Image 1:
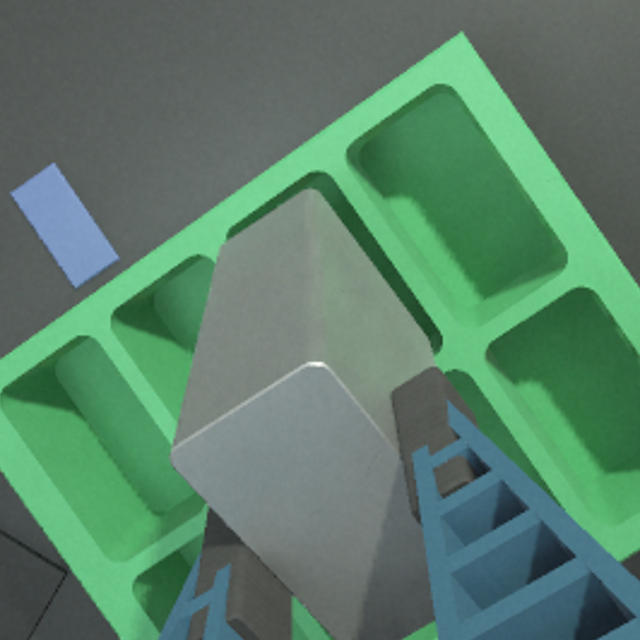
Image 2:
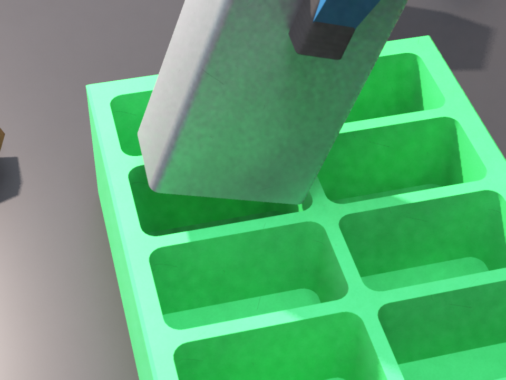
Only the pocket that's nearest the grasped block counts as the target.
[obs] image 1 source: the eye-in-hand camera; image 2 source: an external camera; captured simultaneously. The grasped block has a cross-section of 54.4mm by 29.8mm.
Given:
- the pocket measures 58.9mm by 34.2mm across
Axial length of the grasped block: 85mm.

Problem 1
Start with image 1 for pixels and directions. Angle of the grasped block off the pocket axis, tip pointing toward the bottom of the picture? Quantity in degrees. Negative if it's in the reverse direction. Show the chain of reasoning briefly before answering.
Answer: Tip at (327, 299)
50 mm back along its center line: (333, 405)
If it were straight, that would be at (291, 340)
The difference has a component of 68.1 px toward the bottom of the picture
At about 4.96 px/mm, that's 68.1 / 4.96 = 13.7 mm
Its rear end leans asin(13.7 / 50) = 16° that way, so its tip points toward the top of the picture
Final answer: -16
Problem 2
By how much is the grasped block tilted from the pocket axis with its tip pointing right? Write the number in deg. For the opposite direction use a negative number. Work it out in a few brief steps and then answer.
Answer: Tip at (327, 299)
50 mm back along its center line: (333, 405)
If it were straight, that would be at (291, 340)
The difference has a component of 39.6 px right
At about 5.01 px/mm, that's 39.6 / 5.01 = 7.9 mm
Its rear end leans asin(7.9 / 50) = 9° that way, so its tip points left
Final answer: -9
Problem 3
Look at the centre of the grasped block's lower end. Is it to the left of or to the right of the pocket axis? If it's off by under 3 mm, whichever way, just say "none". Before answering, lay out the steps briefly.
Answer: Tip at (327, 299), pocket at (333, 291)
Gap along the axis ≈ 10.0 mm
Pushed straight in, it lands at (332, 293)
Its miss has a component of 1.1 px left
Scale that way ≈ 3.77 px/mm
Offset = 1.1 / 3.77 = 0.3 mm
Final answer: none
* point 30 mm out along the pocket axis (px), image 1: (316, 310)
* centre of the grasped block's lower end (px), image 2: (220, 167)
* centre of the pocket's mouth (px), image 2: (219, 187)
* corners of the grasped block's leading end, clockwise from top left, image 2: (135, 129), (283, 145), (305, 206), (150, 193)
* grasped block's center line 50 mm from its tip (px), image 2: (272, 50)
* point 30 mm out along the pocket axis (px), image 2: (219, 121)
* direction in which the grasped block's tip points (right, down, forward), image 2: [-0.33, 0.70, 0.63]
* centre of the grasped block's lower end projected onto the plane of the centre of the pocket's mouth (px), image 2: (220, 188)
